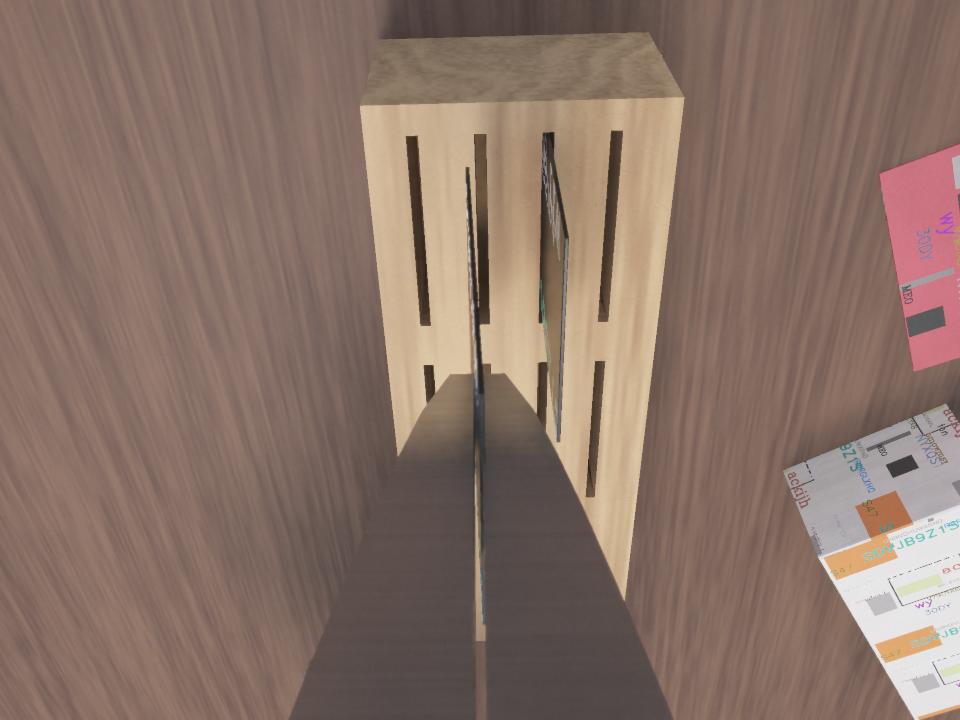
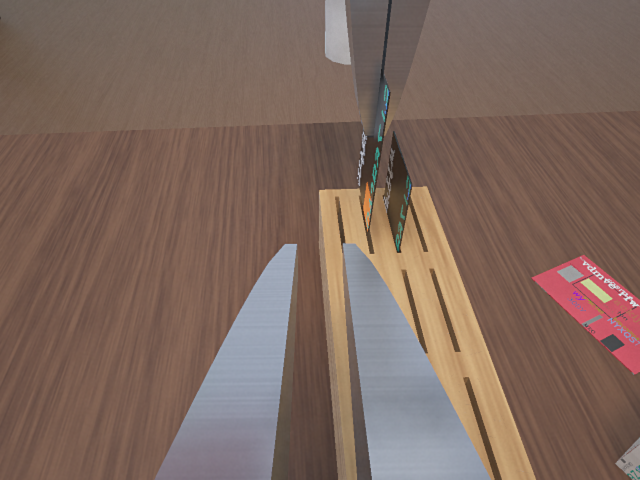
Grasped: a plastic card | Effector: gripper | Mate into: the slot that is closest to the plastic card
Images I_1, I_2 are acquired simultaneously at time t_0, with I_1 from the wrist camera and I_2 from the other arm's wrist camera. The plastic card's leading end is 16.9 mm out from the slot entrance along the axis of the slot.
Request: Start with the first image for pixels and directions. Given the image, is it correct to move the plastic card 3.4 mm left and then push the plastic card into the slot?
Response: Not yet. That move goes the wrong way. Shift the plastic card 3.4 mm right. Then guide it straight in.
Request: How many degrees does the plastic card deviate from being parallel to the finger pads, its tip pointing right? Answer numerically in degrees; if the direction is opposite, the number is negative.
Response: -1.7
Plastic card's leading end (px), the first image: (469, 269)
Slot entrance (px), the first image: (482, 236)
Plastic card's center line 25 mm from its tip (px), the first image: (472, 324)
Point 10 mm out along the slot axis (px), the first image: (482, 255)
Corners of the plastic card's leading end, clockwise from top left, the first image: (465, 172), (469, 172), (473, 354), (469, 354)
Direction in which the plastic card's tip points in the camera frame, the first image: [-0.03, -0.58, 0.81]
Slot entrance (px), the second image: (366, 222)
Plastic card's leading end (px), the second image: (362, 203)
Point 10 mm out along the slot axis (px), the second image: (367, 211)
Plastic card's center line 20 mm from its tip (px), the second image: (366, 176)
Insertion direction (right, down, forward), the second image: [-0.01, 0.71, 0.70]
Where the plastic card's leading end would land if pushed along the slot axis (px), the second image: (360, 223)
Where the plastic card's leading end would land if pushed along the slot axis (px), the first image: (469, 236)
